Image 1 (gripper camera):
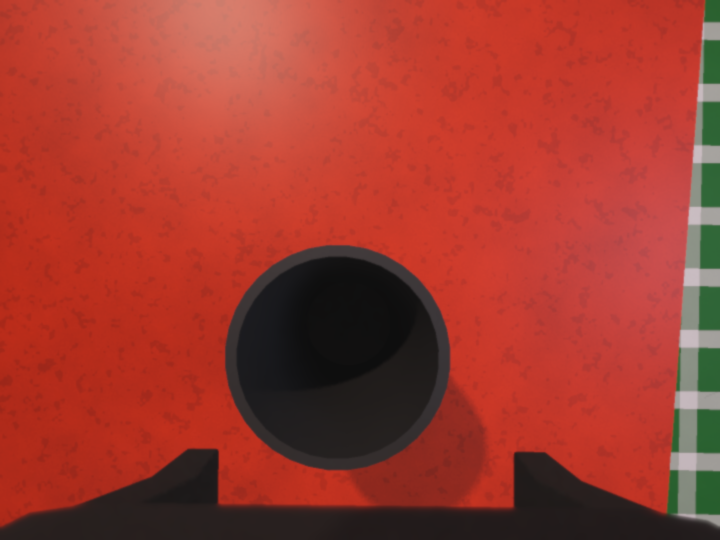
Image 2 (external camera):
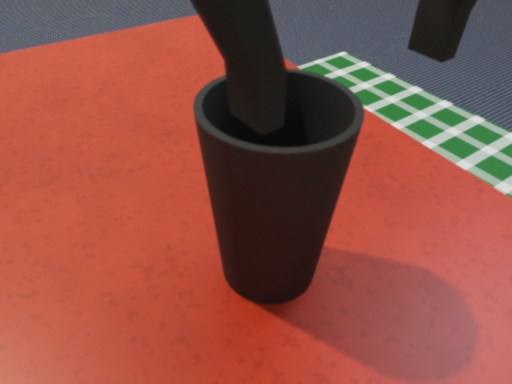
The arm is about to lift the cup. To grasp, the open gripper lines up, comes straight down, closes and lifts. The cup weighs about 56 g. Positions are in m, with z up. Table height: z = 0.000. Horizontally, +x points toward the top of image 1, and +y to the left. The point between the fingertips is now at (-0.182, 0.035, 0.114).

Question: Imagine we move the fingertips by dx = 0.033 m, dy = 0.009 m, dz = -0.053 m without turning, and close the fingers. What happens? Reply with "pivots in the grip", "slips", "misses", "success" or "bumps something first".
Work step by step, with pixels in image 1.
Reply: Open fingertips: (236, 326) and (445, 327)
Their height above the table: 0.061 m
Way in: clear.
The fingers overlap it by 0.034 m from their tips.
Width at the pads: 0.062 m
Once gripped, the pads press on it about 5° from head-on.
Weight: about 56 g
Center of mass: (344, 335), 0.005 m horizontally from the middle of where it's gripped
The pads can hold that.
Answer: success
